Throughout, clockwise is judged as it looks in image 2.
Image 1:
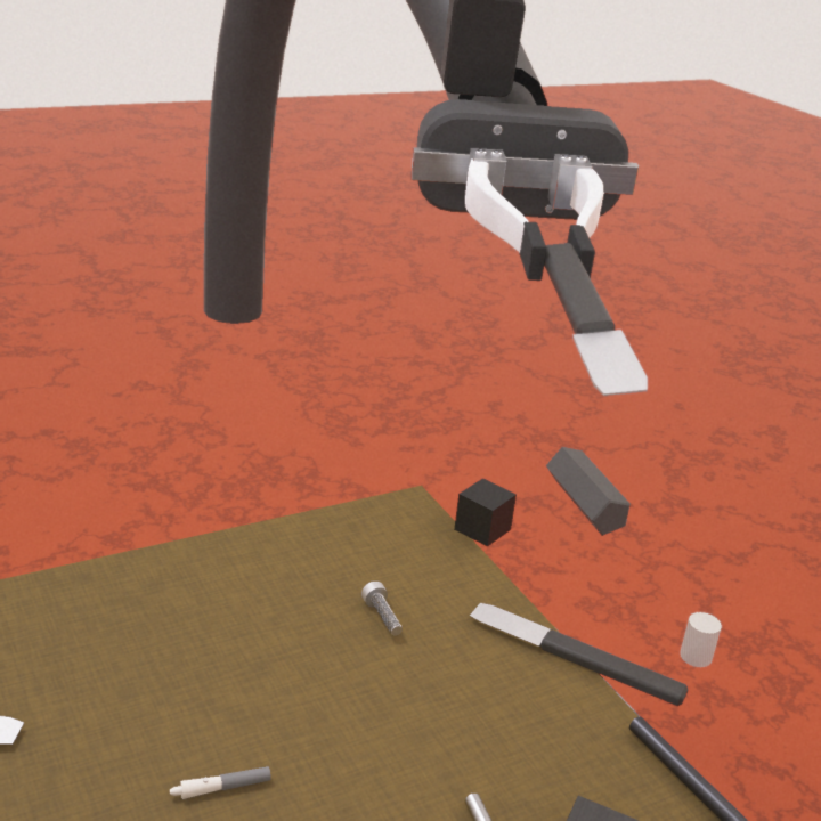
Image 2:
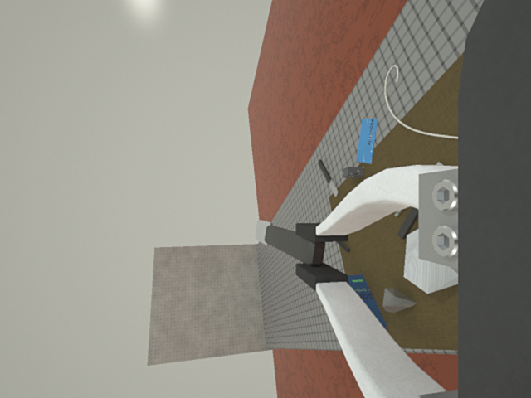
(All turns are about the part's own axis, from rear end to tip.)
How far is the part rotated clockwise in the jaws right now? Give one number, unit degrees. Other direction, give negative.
+10

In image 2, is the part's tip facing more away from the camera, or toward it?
Away
